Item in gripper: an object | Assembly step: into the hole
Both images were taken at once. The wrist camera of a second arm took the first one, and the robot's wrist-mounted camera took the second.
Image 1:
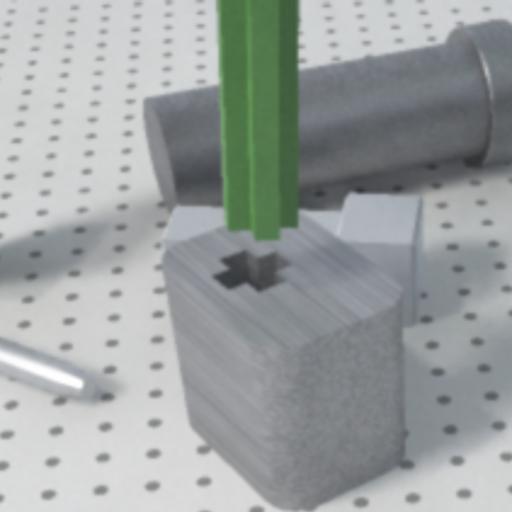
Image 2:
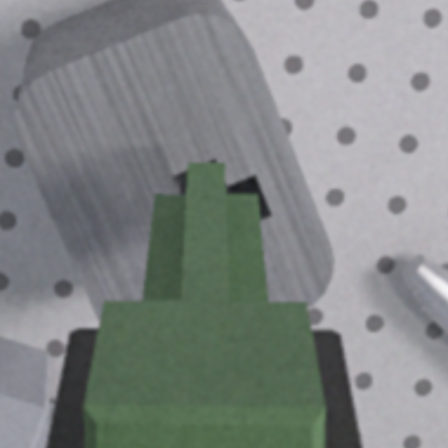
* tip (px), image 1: [261, 223]
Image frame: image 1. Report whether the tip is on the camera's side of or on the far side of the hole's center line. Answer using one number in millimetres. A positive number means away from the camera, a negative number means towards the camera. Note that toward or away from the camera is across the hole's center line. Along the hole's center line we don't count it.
-4
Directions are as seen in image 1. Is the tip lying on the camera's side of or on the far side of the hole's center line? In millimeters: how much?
camera's side, 4 mm
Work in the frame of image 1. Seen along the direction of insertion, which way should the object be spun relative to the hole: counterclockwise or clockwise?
It should be spun counterclockwise.
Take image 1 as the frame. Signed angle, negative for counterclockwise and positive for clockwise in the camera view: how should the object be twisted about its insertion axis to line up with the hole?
-22°
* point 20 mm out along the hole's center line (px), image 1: [241, 175]
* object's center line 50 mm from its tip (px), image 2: [204, 383]
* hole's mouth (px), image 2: [213, 215]
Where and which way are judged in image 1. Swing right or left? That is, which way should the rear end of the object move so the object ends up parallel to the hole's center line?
left
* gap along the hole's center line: 12 mm
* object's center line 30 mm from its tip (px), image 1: [258, 61]
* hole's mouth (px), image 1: [252, 270]
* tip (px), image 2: [206, 211]
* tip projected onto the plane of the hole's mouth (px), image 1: [267, 280]
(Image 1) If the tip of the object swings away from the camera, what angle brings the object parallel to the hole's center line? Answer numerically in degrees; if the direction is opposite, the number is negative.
2
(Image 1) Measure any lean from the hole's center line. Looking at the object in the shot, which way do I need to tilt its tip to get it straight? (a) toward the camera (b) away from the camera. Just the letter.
b
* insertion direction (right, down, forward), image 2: [-0.09, -0.23, 0.97]
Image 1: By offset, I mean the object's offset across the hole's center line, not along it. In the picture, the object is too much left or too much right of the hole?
Too much right
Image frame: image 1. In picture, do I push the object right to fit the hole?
No
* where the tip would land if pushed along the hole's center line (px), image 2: [198, 185]
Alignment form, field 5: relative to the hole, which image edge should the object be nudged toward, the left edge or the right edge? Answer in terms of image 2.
Right edge
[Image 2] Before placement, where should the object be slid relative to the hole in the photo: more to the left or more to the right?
It should be slid more to the right.
